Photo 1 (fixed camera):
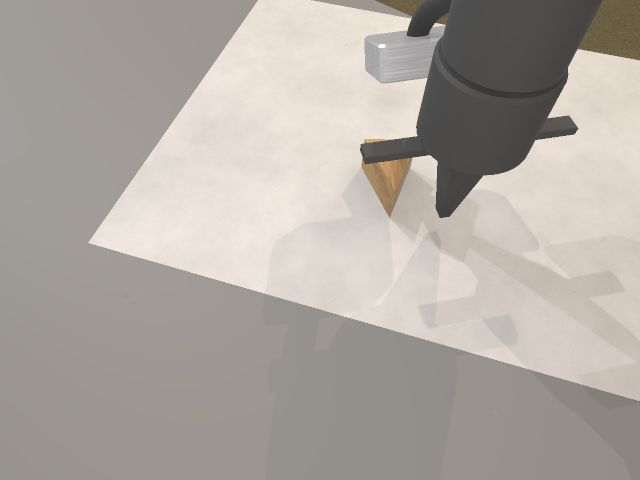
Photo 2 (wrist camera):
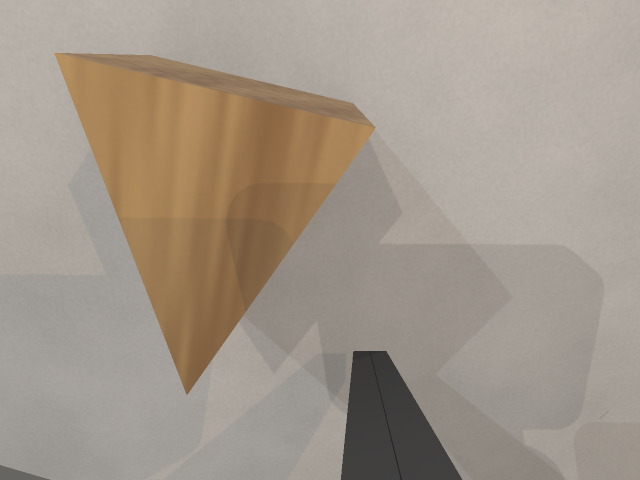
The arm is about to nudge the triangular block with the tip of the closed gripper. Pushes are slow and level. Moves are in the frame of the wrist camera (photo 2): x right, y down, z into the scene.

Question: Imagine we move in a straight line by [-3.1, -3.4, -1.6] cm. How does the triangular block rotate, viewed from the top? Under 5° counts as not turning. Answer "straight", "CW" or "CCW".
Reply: CW

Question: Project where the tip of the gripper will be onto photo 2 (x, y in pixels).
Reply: [215, 210]

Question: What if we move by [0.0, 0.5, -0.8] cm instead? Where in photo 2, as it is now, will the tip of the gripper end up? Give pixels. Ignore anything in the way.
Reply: [372, 400]

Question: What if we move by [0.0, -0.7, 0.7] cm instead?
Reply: [364, 325]

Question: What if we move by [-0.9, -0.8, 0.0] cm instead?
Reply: [329, 327]

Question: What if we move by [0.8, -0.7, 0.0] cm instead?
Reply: [404, 332]

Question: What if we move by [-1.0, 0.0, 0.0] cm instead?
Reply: [323, 363]
